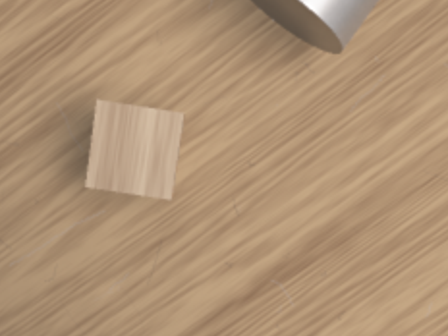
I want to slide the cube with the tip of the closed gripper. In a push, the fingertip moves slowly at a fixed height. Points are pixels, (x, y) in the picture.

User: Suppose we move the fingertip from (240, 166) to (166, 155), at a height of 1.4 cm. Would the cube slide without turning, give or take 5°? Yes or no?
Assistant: Yes
